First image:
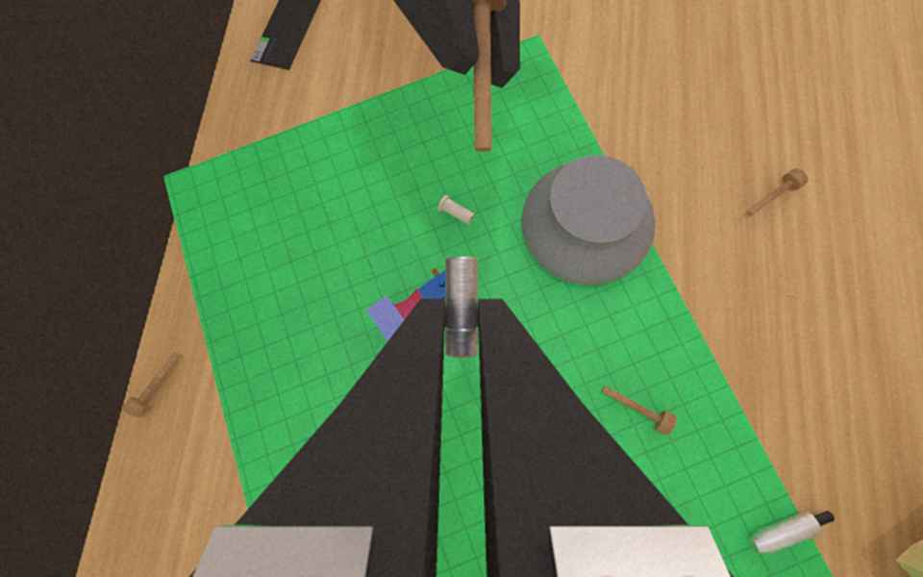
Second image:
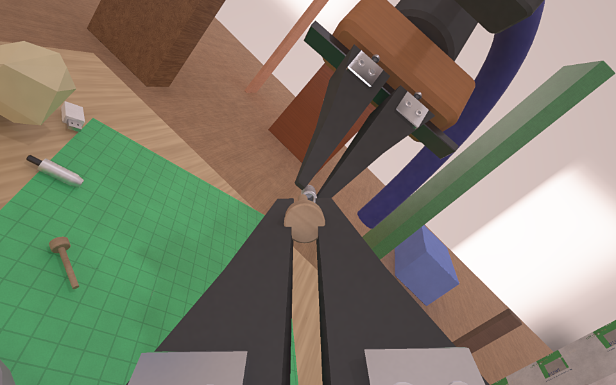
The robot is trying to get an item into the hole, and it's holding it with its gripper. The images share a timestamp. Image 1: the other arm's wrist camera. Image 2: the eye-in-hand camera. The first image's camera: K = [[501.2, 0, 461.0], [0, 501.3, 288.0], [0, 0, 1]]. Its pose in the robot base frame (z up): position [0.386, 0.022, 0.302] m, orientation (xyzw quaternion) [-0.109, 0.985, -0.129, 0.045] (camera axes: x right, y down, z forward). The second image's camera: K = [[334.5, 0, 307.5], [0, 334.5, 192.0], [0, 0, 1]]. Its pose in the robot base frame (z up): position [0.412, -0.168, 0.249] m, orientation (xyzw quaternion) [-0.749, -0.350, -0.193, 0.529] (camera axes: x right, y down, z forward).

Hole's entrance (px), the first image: [461, 257]
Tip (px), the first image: [483, 149]
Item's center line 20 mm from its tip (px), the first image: [481, 65]
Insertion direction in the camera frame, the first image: [0.00, 1.00, 0.00]
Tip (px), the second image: [302, 199]
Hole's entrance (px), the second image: [308, 198]
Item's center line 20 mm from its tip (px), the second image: [303, 209]
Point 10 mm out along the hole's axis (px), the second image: [309, 202]
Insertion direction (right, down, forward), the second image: [-0.01, -0.16, 0.99]
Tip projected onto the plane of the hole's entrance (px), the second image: [302, 189]
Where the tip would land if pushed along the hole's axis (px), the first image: [483, 257]

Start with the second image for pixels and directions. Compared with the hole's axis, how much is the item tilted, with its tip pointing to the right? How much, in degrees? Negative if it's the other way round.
-1

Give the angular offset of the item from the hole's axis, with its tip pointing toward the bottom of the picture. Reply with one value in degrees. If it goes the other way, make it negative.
0

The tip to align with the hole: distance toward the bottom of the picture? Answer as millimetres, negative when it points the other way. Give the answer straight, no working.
4.5

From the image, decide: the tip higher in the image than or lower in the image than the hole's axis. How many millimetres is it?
Higher, 4.5 mm
